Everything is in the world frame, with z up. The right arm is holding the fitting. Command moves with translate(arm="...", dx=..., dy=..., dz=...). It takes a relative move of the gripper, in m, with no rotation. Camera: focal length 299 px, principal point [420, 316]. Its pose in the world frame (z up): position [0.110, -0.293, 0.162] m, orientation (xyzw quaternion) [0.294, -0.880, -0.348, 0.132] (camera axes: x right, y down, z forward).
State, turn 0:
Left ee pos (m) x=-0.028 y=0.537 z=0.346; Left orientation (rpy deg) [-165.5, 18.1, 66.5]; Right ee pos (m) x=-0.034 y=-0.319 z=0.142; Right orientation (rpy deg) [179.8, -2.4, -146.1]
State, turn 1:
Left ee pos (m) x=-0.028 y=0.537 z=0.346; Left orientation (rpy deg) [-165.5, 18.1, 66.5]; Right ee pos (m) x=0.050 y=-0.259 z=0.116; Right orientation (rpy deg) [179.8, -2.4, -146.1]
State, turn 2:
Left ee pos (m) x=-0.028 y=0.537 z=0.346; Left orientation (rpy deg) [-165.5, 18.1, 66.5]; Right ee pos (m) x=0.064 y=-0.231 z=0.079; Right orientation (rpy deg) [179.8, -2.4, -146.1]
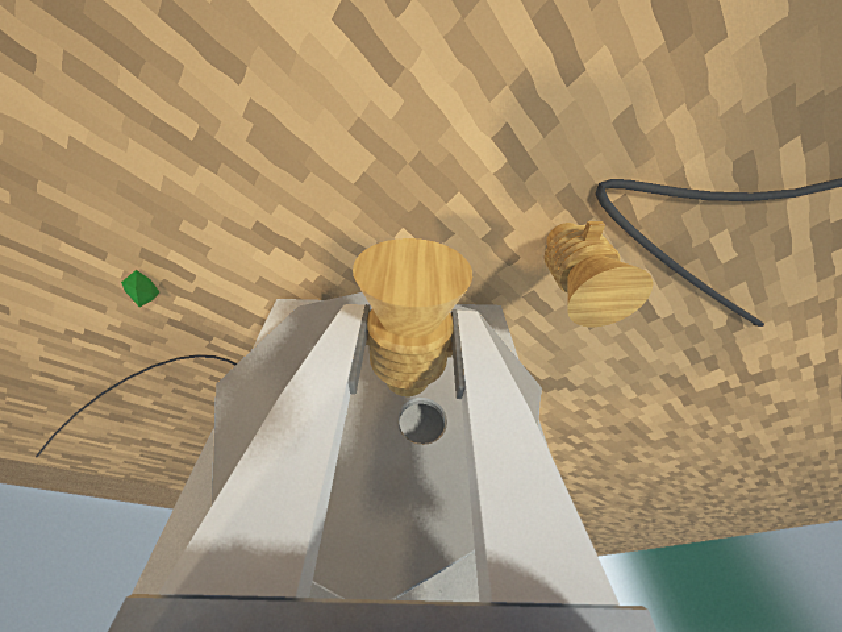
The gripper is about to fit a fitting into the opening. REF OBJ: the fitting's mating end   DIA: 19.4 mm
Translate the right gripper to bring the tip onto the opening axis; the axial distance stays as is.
translate(arm="right", dx=-0.006, dy=-0.004, dz=0.012)

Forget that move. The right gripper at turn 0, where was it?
x=-0.034 y=-0.319 z=0.142
